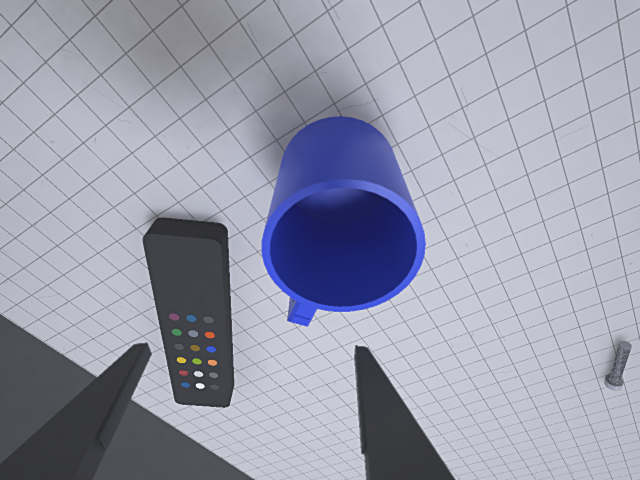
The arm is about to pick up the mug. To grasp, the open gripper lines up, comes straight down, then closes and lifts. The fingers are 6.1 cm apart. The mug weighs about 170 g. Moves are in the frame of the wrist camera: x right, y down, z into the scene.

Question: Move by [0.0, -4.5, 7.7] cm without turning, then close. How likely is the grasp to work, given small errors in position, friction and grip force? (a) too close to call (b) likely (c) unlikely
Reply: b

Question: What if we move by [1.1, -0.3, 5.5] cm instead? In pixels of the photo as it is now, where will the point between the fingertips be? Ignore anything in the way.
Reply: [298, 307]

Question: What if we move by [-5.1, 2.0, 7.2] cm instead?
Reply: [175, 347]

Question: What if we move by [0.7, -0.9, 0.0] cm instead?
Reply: [274, 317]
